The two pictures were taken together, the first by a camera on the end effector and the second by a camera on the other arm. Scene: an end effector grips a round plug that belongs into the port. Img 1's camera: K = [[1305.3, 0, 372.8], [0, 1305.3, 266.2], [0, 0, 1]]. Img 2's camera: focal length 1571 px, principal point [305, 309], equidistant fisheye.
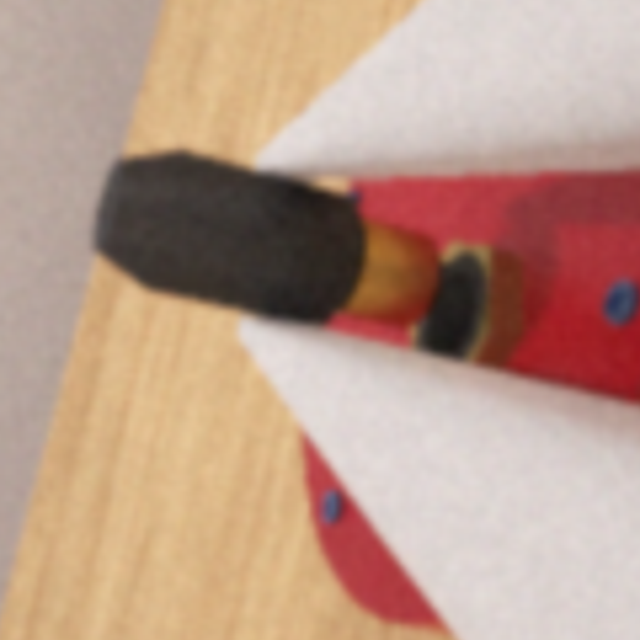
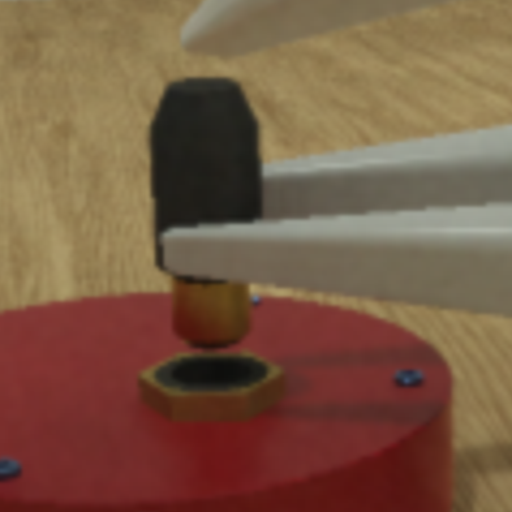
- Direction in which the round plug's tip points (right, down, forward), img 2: [0.02, 0.94, 0.34]
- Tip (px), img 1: [427, 284]
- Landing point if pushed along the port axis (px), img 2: [213, 365]
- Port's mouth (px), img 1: [449, 320]
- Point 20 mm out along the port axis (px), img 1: [314, 279]
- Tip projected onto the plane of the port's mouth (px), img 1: [457, 293]

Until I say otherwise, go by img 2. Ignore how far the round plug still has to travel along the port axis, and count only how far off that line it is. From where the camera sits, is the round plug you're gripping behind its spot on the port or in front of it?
Behind
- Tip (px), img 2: [212, 339]
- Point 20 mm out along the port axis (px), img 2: [206, 256]

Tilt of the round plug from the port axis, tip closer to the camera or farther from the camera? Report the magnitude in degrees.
3.2° farther
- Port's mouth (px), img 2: [211, 372]
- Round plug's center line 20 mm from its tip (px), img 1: [288, 250]
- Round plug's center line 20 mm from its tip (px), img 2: [208, 225]
